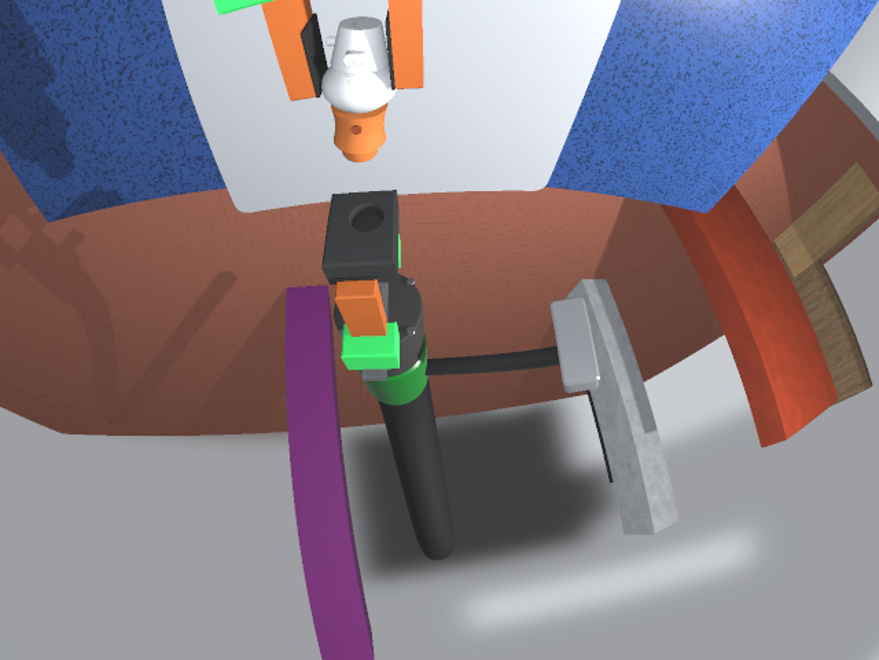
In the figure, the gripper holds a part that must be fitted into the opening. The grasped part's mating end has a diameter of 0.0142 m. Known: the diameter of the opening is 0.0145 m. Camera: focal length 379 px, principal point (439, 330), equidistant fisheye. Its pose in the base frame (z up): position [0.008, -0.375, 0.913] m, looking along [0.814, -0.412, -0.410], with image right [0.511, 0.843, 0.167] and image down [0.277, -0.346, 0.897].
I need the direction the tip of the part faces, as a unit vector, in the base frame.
[0.78, -0.63, -0.03]
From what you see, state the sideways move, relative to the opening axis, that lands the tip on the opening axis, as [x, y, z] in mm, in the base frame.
[-0.5, -1.9, 11.9]
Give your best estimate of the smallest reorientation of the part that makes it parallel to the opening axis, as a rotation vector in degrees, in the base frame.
[1, 1, 7]
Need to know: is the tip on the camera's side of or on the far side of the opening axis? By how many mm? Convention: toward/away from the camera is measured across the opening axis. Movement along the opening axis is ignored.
Far side, 11.7 mm
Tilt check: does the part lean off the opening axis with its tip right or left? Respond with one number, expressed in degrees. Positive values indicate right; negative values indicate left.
-7
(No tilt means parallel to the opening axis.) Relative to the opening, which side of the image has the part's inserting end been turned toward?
Left
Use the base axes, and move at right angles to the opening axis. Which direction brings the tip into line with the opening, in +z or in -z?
+z
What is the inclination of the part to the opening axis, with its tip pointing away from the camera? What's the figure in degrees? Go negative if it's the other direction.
0
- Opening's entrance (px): (366, 217)
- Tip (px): (360, 151)
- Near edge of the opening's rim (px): (369, 229)
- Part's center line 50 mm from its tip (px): (360, 38)
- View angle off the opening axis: 40°
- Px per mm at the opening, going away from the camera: 1.7
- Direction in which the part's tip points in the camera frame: [-0.14, 0.40, 0.90]
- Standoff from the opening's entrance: 27.9 mm
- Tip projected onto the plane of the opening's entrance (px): (368, 196)
